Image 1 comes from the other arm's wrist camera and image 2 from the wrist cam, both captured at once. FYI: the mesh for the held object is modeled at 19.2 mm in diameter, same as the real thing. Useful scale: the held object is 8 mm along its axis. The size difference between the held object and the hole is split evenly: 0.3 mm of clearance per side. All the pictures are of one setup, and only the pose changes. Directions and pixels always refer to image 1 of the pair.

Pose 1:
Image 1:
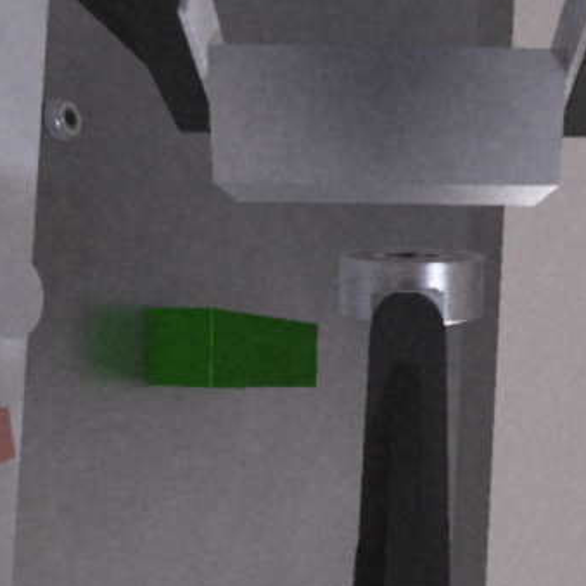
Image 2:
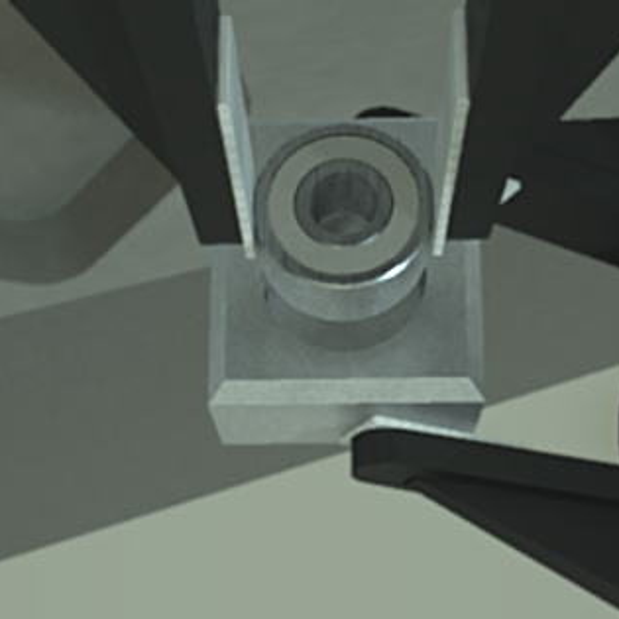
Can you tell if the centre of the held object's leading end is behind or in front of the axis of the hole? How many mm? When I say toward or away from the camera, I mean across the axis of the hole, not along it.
0.0 mm
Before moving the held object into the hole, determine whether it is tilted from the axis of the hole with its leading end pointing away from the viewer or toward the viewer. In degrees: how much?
0°
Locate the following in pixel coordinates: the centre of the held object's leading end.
(411, 255)

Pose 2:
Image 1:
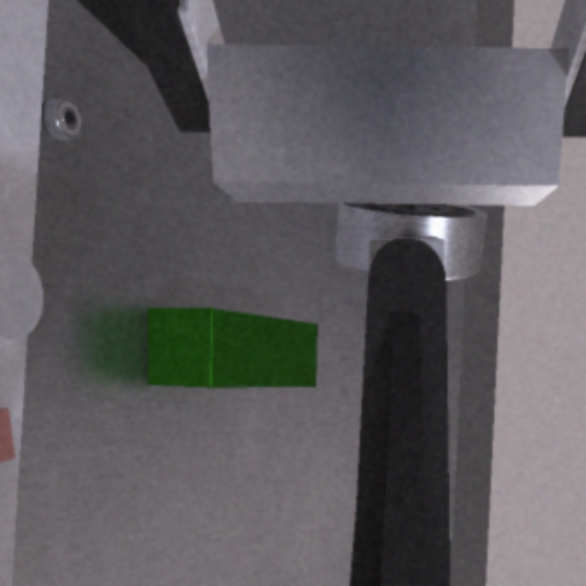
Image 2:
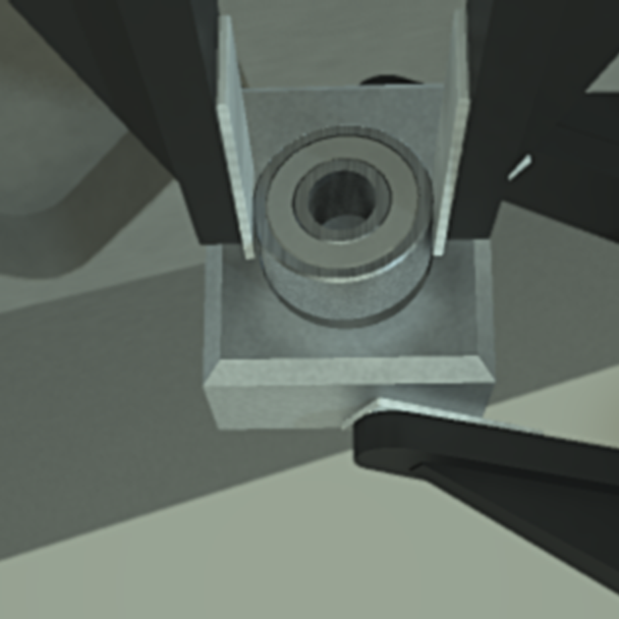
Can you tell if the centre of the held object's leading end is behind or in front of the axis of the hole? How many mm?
0.0 mm
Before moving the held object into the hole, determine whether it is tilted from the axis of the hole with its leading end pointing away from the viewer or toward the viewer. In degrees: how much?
3° toward
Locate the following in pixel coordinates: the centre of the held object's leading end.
(412, 206)

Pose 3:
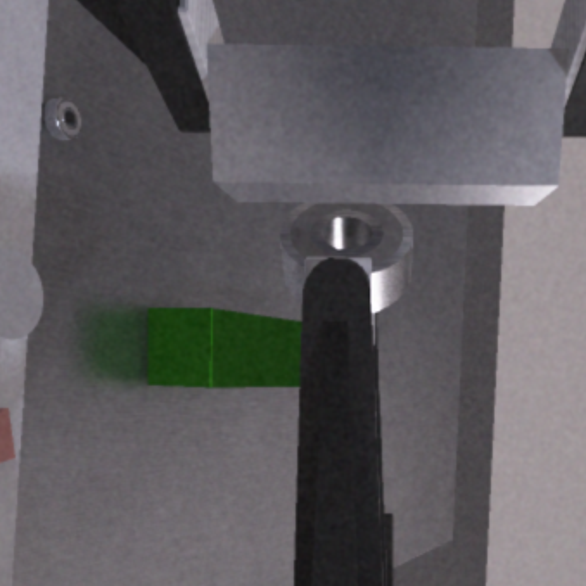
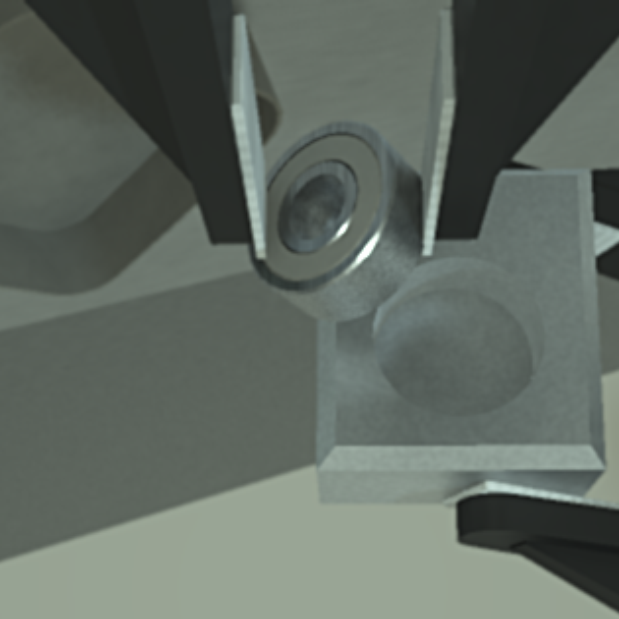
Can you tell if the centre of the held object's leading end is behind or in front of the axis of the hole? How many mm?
12.0 mm behind
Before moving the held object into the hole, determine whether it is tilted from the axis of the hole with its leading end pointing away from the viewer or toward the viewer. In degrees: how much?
33° toward
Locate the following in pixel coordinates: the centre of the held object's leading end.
(346, 232)
